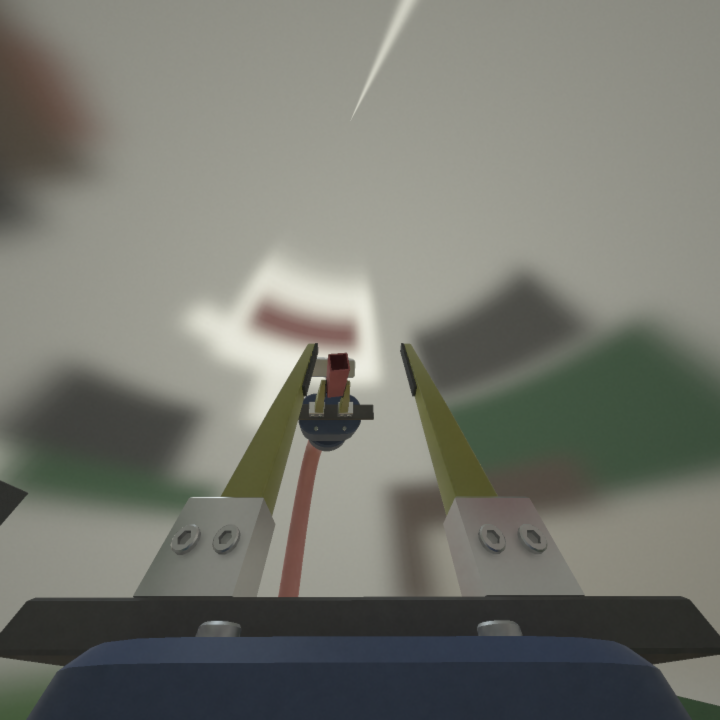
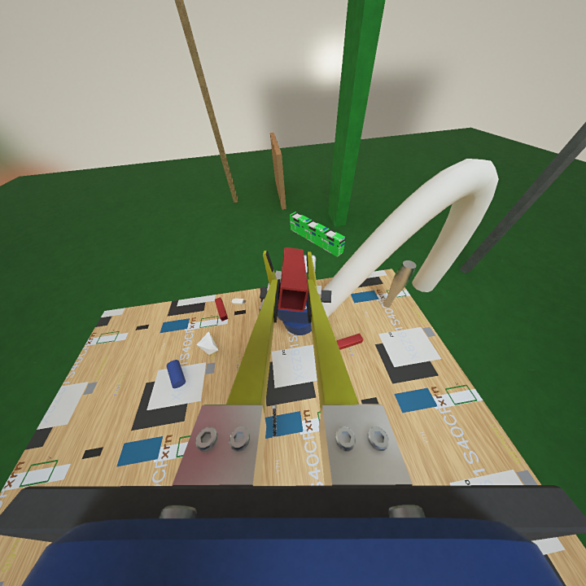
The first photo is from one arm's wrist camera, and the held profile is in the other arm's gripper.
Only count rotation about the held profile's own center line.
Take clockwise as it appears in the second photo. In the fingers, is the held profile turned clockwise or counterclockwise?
Clockwise
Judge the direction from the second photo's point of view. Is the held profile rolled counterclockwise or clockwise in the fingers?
Clockwise
